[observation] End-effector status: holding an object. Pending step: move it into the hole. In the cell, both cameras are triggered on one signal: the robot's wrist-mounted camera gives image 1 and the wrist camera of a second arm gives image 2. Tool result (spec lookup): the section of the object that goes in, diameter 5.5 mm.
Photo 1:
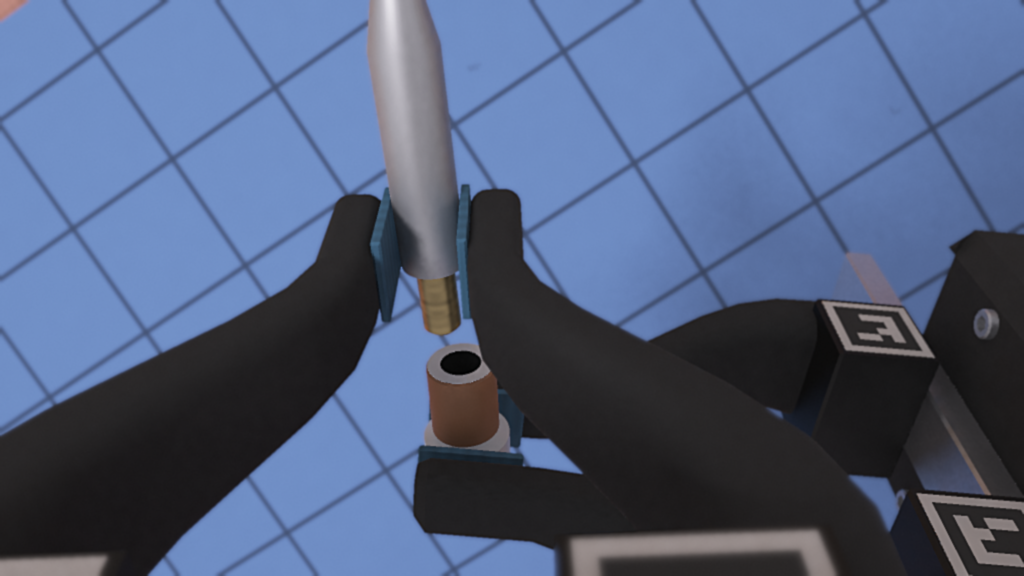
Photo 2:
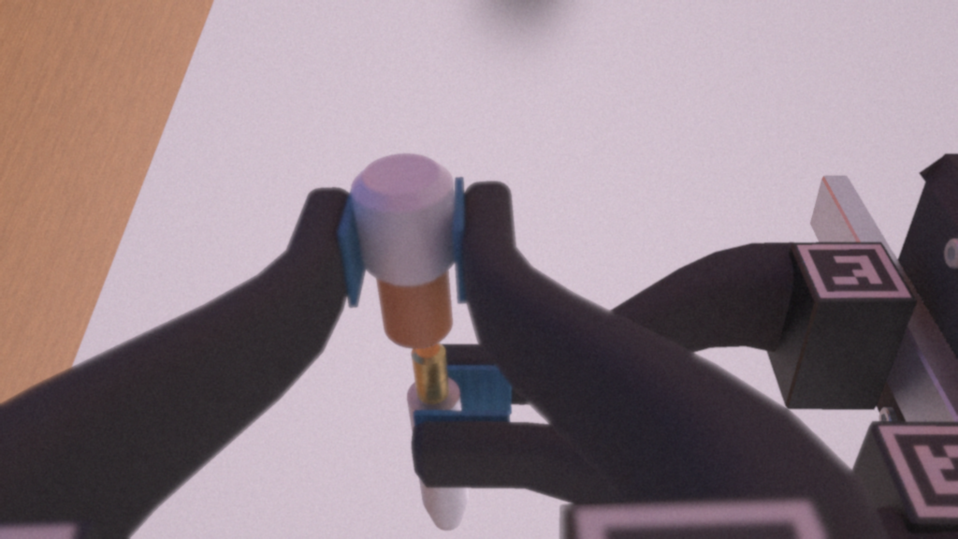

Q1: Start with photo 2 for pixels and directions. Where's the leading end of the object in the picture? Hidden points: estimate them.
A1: [427, 349]

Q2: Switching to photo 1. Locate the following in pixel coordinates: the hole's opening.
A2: [460, 362]

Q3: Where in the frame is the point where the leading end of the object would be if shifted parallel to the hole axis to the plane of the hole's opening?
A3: [446, 366]

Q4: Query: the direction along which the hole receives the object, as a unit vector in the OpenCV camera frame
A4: [0.04, 0.85, 0.53]

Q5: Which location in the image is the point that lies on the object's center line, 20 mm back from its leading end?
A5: [425, 203]

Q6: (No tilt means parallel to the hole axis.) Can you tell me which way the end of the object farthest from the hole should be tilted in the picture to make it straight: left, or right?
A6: Right

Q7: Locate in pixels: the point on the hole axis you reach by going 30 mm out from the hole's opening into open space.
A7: [445, 178]

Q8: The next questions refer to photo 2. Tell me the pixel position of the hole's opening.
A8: [418, 325]

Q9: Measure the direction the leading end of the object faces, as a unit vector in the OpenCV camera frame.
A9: [-0.04, -0.76, -0.65]

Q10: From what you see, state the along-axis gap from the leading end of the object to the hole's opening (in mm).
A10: 6.9

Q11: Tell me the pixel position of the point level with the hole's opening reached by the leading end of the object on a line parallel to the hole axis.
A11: [424, 316]

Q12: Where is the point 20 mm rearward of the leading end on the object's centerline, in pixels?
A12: [437, 428]

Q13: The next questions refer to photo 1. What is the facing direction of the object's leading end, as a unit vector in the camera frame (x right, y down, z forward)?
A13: [0.07, 0.85, 0.53]

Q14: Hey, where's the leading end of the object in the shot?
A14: [443, 328]

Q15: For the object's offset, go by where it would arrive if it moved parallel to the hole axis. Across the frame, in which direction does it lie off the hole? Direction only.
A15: left

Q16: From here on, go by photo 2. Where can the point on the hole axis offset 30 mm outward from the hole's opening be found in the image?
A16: [433, 452]

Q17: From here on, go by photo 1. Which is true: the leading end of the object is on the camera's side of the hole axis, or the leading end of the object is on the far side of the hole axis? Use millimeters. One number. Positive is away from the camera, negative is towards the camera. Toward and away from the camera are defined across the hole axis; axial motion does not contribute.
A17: -0.5

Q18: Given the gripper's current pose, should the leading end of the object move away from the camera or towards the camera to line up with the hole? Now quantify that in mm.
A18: 0.5 mm away

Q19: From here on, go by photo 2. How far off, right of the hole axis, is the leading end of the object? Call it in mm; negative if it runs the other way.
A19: 1.0

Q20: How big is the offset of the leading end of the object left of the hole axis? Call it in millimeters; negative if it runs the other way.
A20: -1.0

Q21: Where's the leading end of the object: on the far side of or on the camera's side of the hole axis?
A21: Far side
